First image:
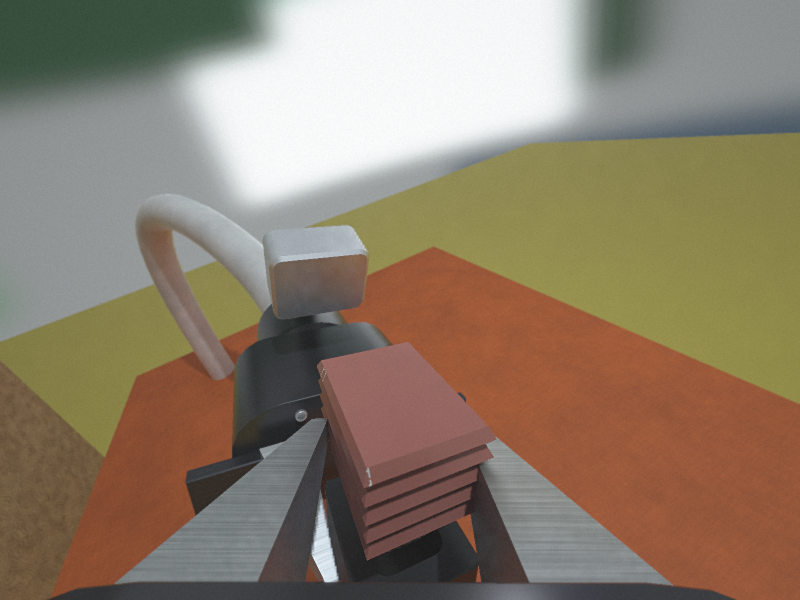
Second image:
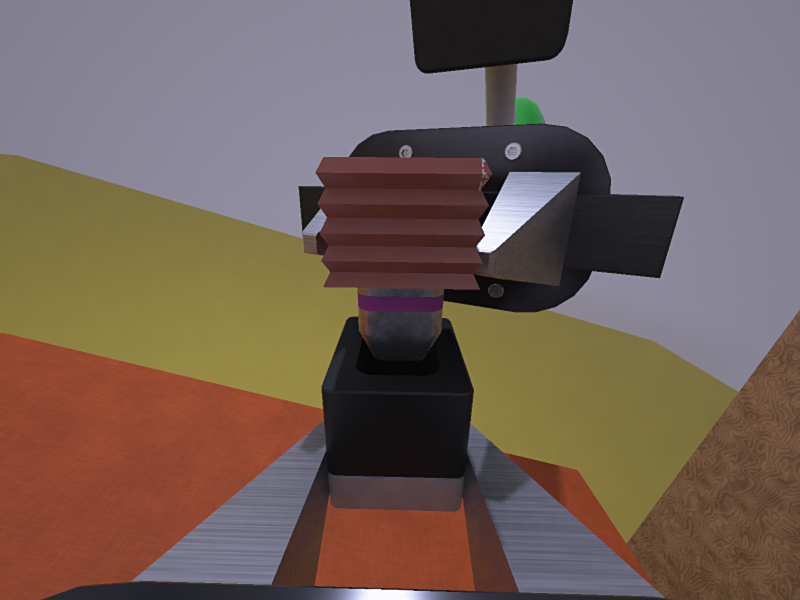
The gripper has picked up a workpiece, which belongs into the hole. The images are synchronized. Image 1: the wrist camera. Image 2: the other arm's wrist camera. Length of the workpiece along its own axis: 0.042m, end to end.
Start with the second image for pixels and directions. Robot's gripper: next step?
It's lined up and straight, so push it straight in.

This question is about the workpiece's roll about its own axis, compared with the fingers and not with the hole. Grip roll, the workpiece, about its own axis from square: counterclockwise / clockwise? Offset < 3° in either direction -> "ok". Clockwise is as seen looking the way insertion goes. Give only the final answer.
counterclockwise

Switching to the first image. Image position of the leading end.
[392, 516]

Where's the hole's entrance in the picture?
[393, 517]

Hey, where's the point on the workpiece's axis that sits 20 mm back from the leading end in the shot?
[392, 461]

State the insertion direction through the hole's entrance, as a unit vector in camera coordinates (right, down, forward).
[0.00, 0.93, 0.37]

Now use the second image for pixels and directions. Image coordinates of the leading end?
[399, 343]

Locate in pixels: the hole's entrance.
[398, 346]

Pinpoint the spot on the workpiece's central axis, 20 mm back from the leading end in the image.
[400, 265]

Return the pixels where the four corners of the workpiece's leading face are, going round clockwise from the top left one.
[377, 328], [421, 329], [425, 360], [373, 359]

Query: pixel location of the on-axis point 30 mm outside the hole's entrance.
[399, 225]

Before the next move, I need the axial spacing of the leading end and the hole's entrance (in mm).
0.9

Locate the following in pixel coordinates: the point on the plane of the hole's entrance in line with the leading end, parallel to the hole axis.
[399, 346]

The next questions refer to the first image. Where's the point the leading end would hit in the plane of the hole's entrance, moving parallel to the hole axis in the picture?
[392, 518]
